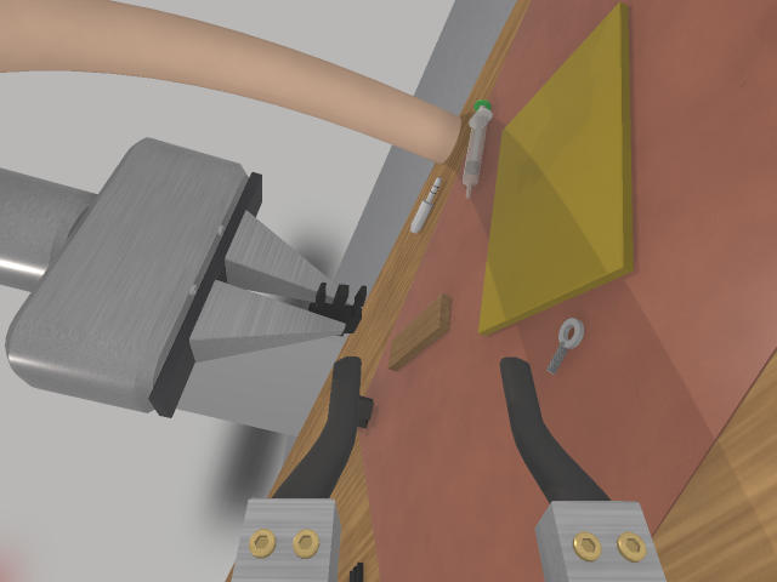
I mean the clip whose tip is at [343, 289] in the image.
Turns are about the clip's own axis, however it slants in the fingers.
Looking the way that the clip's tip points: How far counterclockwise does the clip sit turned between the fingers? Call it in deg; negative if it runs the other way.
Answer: -12.0

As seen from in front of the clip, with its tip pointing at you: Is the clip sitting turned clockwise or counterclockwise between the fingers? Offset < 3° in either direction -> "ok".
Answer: Counterclockwise

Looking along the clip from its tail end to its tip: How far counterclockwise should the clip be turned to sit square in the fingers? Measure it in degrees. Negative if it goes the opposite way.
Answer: 12.0

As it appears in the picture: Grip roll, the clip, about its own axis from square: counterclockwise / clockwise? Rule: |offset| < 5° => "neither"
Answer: Counterclockwise
